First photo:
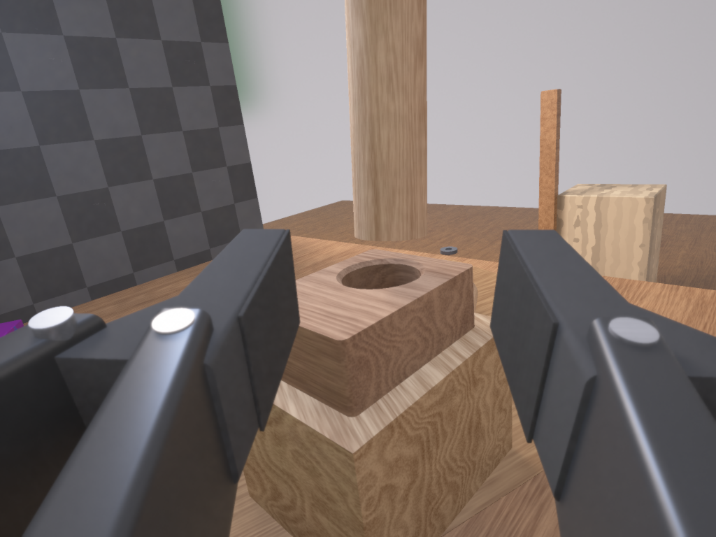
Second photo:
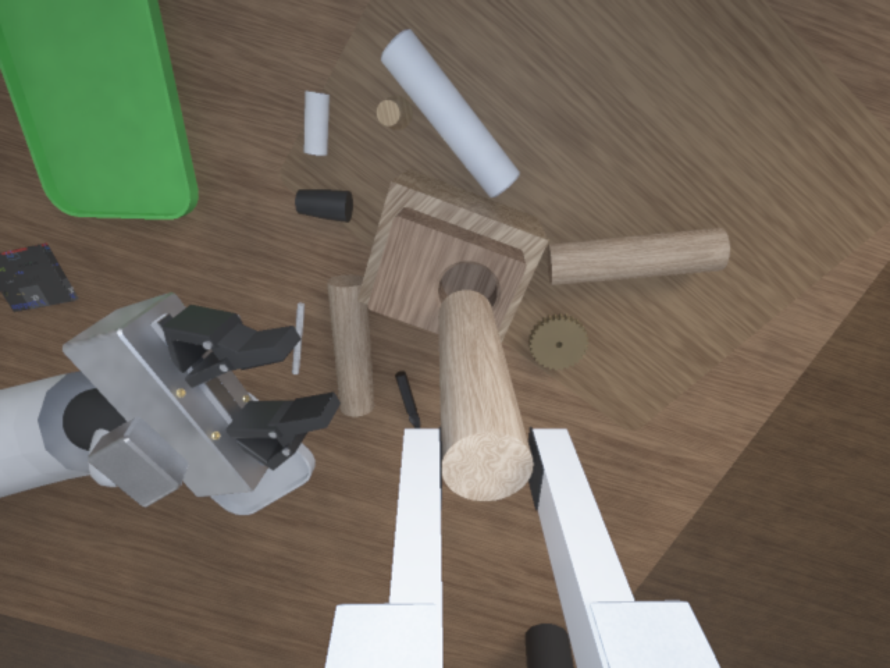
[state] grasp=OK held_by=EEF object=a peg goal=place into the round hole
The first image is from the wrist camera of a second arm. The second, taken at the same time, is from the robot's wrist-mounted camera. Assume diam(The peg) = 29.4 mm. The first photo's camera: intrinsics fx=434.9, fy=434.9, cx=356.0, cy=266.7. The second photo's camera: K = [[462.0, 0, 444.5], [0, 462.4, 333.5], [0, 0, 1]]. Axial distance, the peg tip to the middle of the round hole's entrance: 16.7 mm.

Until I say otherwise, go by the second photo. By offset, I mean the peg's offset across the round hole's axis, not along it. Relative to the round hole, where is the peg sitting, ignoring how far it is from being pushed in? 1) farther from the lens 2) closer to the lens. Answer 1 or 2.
1

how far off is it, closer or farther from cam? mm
farther, 6 mm

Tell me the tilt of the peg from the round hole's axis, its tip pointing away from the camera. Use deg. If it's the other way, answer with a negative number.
-1

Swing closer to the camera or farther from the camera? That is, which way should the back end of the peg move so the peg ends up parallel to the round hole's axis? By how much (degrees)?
1 degree closer

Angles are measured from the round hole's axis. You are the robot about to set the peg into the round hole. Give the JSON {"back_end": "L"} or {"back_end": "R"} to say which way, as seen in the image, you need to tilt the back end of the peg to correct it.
{"back_end": "L"}

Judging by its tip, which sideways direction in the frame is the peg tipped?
Left
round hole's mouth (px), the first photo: [380, 272]
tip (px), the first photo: [390, 234]
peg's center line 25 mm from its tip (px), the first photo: [389, 171]
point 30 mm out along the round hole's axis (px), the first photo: [373, 202]
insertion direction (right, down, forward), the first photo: [0.12, 0.94, 0.32]
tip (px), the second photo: [465, 315]
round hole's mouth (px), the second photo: [467, 293]
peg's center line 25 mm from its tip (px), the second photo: [468, 336]
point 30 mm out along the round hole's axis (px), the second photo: [465, 314]
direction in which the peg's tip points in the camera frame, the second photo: [-0.02, -0.46, 0.89]
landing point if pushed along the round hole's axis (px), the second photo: [466, 303]
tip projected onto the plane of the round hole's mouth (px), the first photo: [394, 273]
